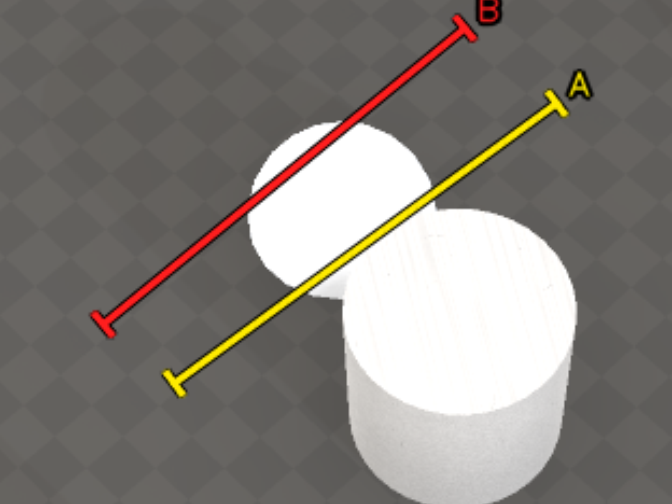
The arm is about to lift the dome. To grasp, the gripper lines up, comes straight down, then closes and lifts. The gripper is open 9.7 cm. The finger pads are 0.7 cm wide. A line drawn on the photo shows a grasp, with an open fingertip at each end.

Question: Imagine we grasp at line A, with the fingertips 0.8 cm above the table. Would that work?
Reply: No
